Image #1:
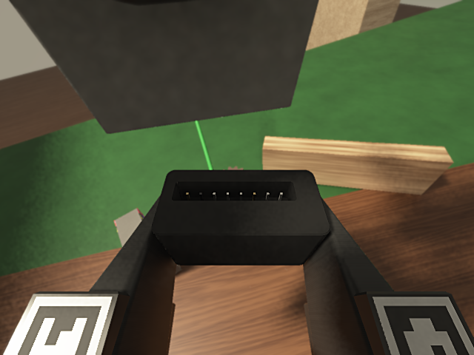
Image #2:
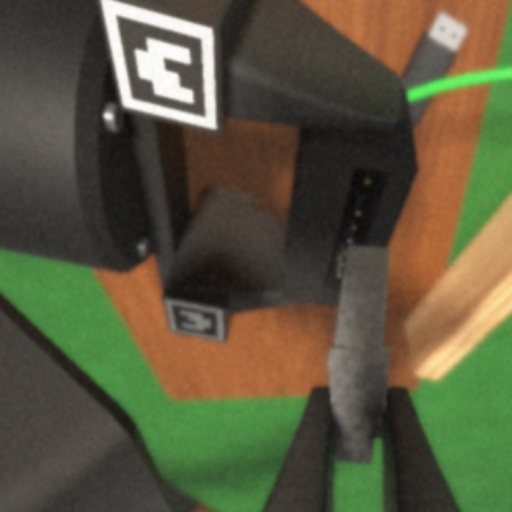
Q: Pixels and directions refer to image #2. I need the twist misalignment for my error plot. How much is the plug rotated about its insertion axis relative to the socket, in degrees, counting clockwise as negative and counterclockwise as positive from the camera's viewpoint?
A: 13°

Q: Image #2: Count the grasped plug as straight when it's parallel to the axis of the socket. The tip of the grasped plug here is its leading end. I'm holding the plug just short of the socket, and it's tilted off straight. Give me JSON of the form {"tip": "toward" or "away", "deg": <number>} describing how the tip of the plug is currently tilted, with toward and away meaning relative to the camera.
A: {"tip": "away", "deg": 2}

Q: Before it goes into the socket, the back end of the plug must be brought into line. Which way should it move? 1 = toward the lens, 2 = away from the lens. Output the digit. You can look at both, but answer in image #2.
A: 2

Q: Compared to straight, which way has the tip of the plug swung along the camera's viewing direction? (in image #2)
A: Away from the camera

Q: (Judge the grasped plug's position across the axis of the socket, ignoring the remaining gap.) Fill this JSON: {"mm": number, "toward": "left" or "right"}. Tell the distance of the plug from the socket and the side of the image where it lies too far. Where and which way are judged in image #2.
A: {"mm": 2, "toward": "right"}

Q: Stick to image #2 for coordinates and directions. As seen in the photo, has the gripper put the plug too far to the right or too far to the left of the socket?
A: It has put it too far to the right.

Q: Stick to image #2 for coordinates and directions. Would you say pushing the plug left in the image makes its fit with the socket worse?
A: No

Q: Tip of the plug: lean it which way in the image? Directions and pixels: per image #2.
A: Left

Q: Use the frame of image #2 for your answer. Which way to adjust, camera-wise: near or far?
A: Far.
